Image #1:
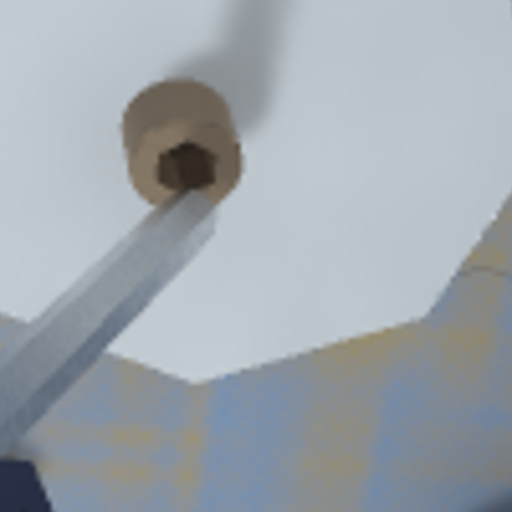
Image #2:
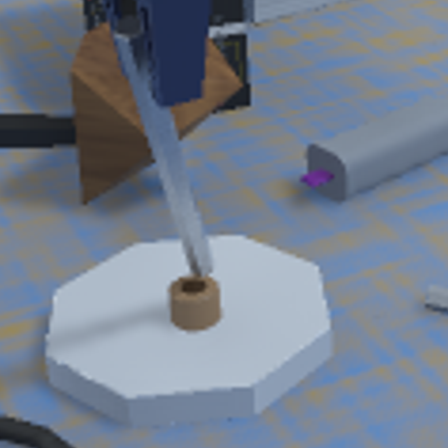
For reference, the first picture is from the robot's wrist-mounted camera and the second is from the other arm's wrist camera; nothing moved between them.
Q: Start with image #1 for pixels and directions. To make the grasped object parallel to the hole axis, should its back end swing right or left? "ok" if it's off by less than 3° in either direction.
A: Right
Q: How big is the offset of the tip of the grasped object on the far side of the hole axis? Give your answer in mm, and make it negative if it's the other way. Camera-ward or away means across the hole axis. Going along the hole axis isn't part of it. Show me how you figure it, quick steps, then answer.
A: Image #1: tip at (192, 214), hole at (186, 168)
Image #2: tip at (202, 267), hole at (193, 286)
Let g be the gap along the axis, d the offset away from image #1's camera, and s the offset to the right in image #1
s ≈ -0.4 mm
In image #1 it looks 4.3 mm out along the axis: 0.56 g + 0.83 d = 4.3
In image #2 it looks 3.9 mm out along the axis: 0.85 g + 0.31 d + 0.43 s = 3.9
Solving: g = 3.8 mm, d = 2.6 mm
Answer: 2.6
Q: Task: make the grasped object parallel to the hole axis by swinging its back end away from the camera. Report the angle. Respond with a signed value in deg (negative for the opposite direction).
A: 23
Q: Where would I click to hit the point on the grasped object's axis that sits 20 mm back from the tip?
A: (127, 278)
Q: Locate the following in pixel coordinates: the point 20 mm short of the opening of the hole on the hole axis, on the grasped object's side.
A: (216, 297)
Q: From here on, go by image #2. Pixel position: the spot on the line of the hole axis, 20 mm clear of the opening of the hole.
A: (185, 203)
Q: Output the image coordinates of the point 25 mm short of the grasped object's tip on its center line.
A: (183, 204)
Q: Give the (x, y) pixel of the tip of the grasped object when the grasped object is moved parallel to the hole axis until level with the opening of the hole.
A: (204, 282)
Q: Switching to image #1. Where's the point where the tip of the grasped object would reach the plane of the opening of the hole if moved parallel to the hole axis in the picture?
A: (187, 191)
